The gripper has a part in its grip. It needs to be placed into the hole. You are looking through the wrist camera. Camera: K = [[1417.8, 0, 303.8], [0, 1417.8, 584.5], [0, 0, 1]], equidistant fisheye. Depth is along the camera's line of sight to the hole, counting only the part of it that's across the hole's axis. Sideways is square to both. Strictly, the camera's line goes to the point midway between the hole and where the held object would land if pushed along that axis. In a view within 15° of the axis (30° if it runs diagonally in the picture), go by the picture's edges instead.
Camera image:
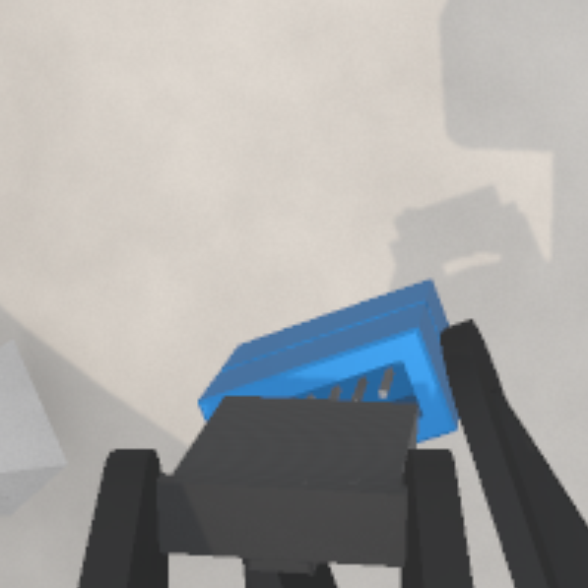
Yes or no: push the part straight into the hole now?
No. Roll the part 21° counterclockwise, as seen from its back end. Shift the part 2.3 mm away from the camera. Then guide it straight in.

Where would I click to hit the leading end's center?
(321, 426)

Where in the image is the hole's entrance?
(325, 417)

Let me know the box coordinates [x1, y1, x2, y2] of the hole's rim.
[228, 359, 423, 472]

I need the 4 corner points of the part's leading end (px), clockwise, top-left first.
(225, 394), (418, 402), (416, 459), (226, 449)

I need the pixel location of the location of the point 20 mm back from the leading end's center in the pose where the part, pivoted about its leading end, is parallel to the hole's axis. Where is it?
(287, 504)

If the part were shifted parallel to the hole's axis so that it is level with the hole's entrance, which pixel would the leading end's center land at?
(333, 396)
